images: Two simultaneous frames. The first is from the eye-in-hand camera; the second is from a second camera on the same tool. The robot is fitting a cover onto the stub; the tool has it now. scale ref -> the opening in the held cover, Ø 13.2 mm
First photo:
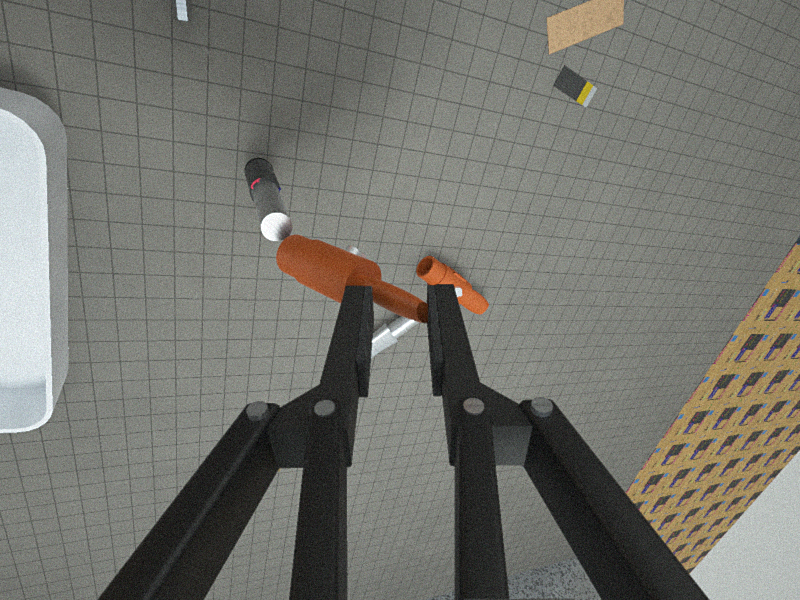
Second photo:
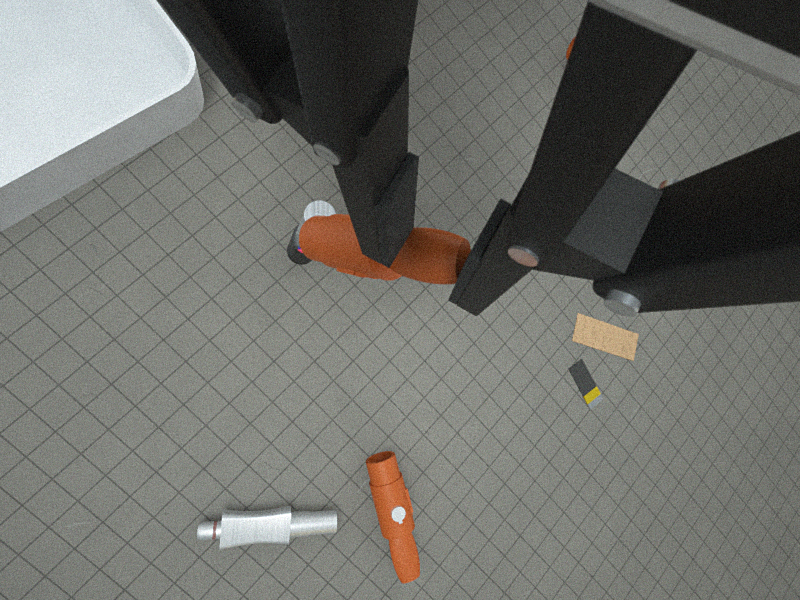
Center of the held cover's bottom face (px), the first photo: (293,254)
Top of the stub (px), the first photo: (277,227)
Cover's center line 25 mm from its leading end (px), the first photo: (334,272)
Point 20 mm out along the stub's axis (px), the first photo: (283,247)
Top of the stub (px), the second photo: (320,216)
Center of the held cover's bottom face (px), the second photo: (318,238)
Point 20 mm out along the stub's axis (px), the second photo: (328,202)
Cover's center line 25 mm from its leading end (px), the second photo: (360,244)
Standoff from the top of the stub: 7.5 mm
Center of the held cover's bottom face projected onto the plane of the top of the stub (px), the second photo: (316,242)
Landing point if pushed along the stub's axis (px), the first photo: (290,246)
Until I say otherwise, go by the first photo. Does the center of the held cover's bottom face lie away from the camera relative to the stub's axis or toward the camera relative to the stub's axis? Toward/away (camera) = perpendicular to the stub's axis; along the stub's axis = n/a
Away
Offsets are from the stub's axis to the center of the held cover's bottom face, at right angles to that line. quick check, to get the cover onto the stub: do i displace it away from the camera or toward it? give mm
toward the camera, 9.8 mm
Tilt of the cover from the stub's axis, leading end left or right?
Left
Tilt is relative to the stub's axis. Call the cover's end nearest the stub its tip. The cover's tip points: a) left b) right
a
